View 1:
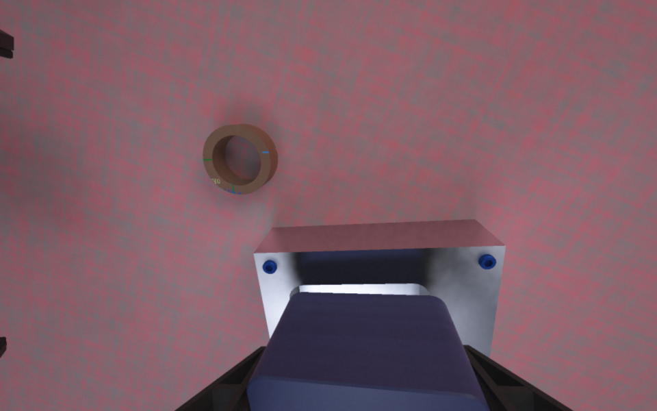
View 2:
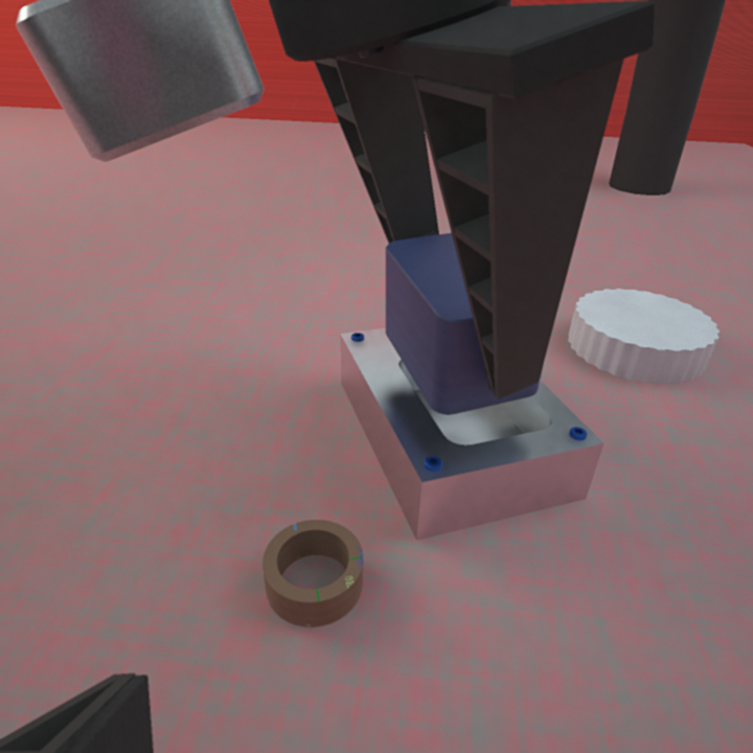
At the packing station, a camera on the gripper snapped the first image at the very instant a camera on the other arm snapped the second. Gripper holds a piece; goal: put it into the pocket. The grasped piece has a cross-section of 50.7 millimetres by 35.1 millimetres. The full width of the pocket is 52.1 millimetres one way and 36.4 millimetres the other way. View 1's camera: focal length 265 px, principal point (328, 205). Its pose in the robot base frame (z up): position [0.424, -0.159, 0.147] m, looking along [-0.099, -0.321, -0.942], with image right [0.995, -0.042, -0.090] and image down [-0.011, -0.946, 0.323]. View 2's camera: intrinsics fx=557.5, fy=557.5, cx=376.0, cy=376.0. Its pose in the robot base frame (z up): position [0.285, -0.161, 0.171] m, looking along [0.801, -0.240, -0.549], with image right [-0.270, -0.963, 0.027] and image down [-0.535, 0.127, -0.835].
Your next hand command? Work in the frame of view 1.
Swing the piece's back end 4 degrees right and 3 degrees farther from the camera, pivoting on its leading end. Move the piece 2 mm left and 5 mm farther from the camera. Then slide it straight in.
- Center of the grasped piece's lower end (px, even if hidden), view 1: (365, 338)
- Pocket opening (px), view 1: (359, 324)
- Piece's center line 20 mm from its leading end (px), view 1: (363, 394)
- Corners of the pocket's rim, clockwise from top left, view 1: (287, 285), (430, 283), (427, 361), (298, 359)
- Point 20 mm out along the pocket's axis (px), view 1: (360, 371)
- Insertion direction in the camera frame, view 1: [0.09, -0.32, 0.94]
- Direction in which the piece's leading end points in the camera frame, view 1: [0.16, -0.27, 0.95]
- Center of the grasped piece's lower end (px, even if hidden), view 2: (456, 358)
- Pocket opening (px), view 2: (469, 389)
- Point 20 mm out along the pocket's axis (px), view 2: (477, 338)
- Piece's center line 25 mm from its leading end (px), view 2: (462, 291)
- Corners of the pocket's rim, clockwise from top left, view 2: (393, 358), (482, 345), (559, 426), (452, 448)
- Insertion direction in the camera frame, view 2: [-0.03, 0.84, 0.55]
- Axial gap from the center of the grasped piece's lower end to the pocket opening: 12 mm
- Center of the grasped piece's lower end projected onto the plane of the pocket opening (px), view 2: (452, 388)
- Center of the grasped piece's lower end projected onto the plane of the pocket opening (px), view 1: (364, 313)
